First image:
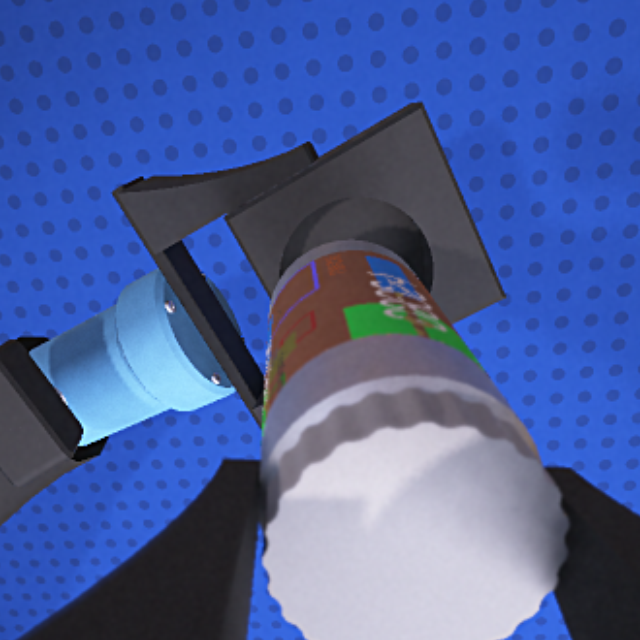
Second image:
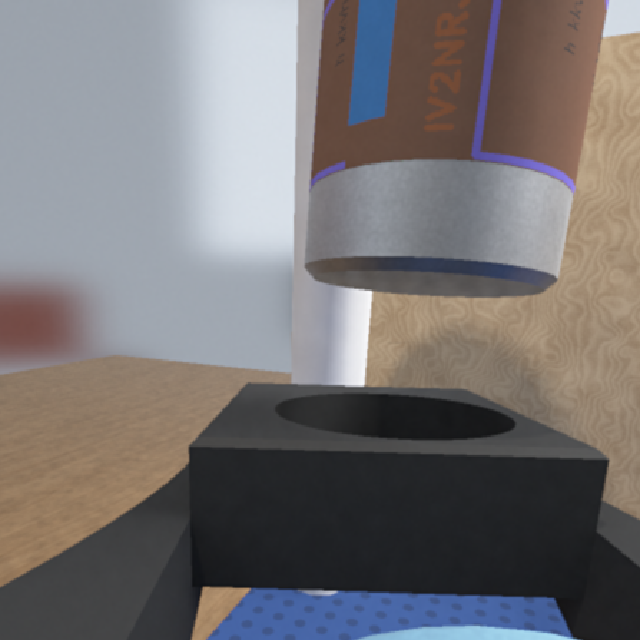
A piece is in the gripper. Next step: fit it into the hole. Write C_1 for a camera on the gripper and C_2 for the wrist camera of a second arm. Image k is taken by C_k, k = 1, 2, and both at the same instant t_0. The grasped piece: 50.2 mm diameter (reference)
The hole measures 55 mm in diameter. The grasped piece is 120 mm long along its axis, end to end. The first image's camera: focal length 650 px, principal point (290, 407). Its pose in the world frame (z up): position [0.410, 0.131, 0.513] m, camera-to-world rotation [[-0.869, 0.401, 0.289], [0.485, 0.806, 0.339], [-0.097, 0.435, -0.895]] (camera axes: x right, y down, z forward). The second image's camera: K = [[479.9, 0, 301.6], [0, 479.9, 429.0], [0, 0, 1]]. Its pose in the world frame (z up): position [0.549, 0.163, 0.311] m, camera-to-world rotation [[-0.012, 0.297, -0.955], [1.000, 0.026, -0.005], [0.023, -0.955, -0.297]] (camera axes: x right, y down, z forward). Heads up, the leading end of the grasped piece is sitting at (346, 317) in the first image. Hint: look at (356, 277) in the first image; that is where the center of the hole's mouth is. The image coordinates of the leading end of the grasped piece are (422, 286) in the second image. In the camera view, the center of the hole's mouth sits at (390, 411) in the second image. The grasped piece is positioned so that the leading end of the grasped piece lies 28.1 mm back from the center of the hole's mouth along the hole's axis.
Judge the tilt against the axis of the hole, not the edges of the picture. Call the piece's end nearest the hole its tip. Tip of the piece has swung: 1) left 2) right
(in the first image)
1
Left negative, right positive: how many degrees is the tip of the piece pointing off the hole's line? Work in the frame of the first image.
-3°
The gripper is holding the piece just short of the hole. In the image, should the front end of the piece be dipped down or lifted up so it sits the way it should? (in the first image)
down
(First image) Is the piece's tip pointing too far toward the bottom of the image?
No
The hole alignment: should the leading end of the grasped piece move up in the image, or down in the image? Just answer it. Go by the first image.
Up
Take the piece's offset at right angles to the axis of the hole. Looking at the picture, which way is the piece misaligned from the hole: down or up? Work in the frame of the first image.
Down
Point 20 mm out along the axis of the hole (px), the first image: (359, 291)
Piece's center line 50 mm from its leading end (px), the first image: (364, 379)
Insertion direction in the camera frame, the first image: [0.03, -0.41, 0.91]
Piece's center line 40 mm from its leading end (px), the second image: (449, 70)
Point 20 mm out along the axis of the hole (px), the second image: (396, 325)
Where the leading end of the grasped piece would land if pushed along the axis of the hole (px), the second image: (411, 417)
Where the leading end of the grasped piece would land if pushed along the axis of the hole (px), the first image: (342, 295)
